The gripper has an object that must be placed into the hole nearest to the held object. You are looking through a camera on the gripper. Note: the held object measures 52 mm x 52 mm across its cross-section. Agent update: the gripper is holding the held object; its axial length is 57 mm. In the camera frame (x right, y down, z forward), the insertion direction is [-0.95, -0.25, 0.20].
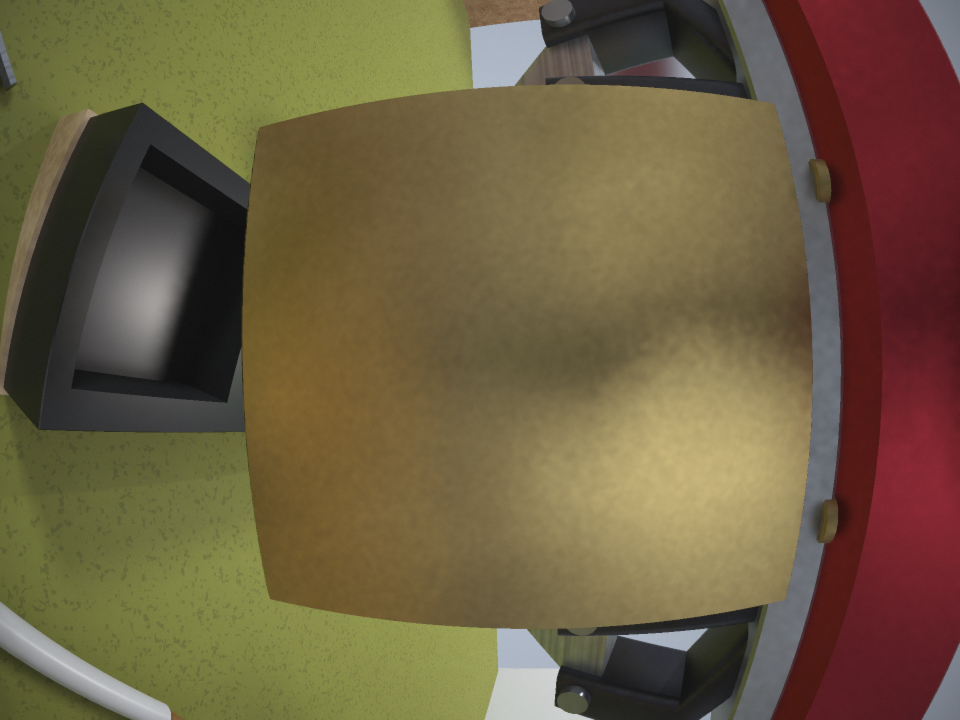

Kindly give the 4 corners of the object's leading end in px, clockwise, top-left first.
[256, 135], [390, 242], [396, 478], [267, 591]
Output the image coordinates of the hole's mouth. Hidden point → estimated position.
[186, 293]
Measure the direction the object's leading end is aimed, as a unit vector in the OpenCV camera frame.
[-0.99, 0.02, 0.11]
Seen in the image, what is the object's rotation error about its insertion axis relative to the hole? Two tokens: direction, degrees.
anticlockwise 7
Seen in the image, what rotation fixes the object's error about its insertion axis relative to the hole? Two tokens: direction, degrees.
clockwise 7
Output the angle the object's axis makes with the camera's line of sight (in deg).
65
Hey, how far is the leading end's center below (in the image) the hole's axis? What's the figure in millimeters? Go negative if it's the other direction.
+4.2
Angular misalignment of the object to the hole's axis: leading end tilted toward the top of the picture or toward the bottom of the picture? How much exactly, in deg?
16 deg down
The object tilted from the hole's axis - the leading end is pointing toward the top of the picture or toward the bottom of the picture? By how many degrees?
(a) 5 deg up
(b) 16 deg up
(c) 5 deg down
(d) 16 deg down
d
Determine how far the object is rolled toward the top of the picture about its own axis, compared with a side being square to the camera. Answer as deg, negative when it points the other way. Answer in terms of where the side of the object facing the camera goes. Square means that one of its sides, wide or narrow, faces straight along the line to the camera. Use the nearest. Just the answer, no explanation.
0
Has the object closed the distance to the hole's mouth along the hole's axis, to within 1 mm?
No
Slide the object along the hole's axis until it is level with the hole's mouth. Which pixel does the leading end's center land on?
[138, 296]
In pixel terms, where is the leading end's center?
[341, 361]
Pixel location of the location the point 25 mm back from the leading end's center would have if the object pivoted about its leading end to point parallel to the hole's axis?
[496, 406]
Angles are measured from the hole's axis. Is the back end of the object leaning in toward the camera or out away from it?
away
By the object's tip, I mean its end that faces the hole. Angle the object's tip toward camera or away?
away
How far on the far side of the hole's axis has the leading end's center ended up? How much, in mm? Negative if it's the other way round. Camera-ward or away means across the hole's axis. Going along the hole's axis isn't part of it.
-14.6
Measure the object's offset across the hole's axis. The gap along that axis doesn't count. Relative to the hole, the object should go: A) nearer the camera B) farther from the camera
B
